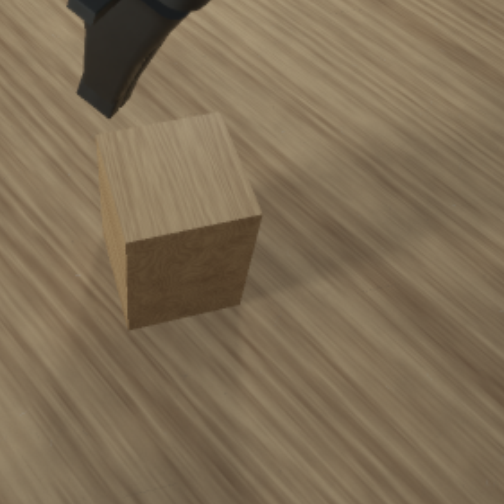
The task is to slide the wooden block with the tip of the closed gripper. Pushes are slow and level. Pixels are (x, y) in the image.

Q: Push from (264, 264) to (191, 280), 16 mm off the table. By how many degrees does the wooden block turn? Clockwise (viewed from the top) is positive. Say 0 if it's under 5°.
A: 30
